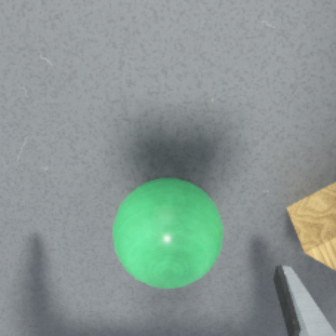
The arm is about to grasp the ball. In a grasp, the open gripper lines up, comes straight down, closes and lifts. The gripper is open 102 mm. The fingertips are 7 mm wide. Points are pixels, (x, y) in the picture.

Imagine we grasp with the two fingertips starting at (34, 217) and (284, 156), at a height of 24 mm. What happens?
A finger catches its edge, and pushes it aside.
